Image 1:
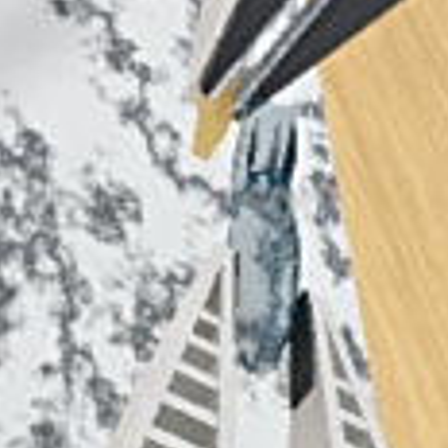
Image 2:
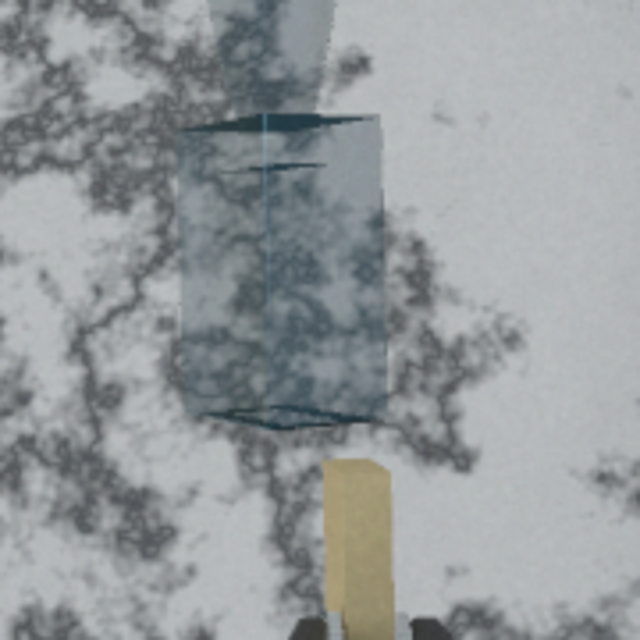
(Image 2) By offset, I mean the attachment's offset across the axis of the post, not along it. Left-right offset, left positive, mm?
6 mm

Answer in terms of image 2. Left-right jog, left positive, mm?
-6 mm

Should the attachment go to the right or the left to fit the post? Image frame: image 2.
It should go to the right.

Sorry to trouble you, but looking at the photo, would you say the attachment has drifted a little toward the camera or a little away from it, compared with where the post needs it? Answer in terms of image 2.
toward

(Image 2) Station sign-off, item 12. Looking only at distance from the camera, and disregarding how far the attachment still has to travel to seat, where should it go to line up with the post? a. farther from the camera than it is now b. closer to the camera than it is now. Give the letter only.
a
